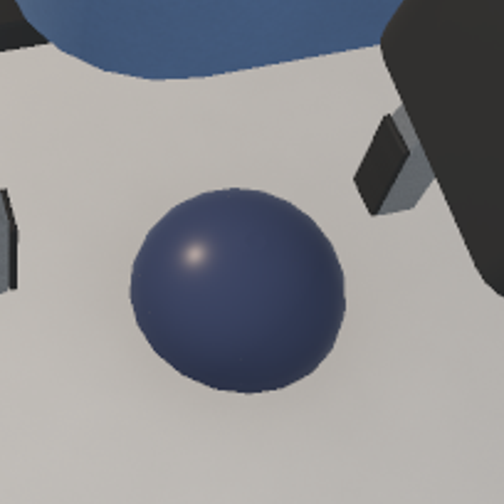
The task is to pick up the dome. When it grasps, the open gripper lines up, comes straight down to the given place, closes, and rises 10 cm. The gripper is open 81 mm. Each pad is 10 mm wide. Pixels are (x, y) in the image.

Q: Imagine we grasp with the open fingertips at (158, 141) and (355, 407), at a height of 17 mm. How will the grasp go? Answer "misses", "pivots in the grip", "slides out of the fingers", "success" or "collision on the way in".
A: slides out of the fingers
